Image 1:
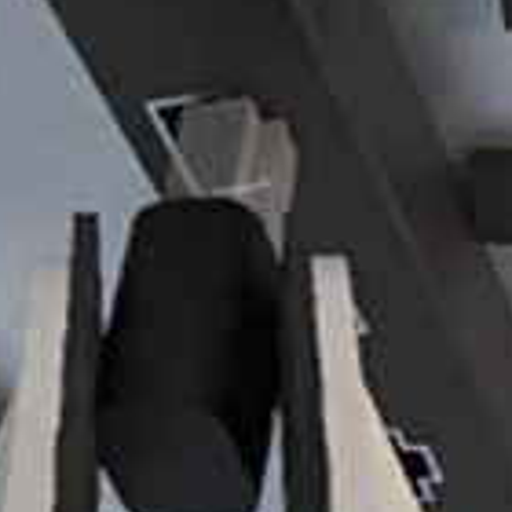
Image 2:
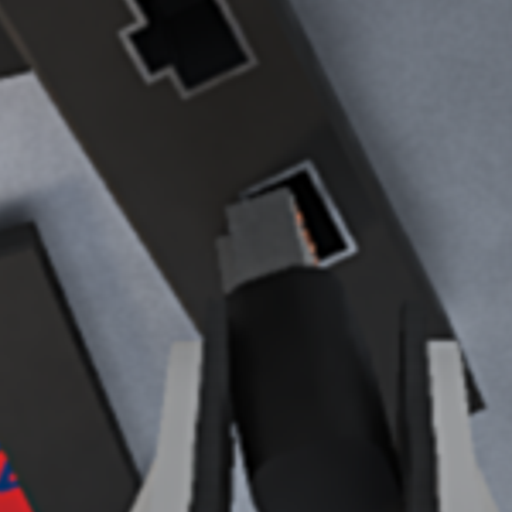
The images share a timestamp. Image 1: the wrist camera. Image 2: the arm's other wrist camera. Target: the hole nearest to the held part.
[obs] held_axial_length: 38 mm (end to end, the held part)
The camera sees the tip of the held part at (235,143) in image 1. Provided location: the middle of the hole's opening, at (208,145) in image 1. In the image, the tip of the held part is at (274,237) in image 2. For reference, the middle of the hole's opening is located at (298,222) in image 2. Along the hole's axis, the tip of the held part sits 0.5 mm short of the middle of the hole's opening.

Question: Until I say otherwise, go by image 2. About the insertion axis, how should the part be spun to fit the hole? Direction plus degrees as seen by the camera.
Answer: CCW 5°

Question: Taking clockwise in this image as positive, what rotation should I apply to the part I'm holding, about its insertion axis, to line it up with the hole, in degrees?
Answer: -5°

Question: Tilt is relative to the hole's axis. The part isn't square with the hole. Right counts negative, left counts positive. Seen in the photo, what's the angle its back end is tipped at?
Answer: 3°

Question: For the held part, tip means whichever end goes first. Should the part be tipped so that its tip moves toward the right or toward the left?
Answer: Its tip should move toward the left.

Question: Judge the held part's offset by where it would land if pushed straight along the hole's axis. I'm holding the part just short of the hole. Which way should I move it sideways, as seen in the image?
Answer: Right.

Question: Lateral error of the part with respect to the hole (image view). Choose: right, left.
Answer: Left
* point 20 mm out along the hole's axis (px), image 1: (165,303)
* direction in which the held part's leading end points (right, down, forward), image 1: [0.15, -0.66, 0.74]
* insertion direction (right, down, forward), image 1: [0.20, -0.67, 0.72]
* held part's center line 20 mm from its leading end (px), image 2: (302,368)
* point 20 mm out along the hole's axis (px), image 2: (339,346)
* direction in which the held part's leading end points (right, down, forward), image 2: [-0.15, -0.57, 0.81]
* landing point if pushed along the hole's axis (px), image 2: (273,235)
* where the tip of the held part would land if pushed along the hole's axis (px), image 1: (236,140)

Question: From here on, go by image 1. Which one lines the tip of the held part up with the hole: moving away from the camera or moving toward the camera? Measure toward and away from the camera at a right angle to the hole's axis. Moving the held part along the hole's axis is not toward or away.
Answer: away
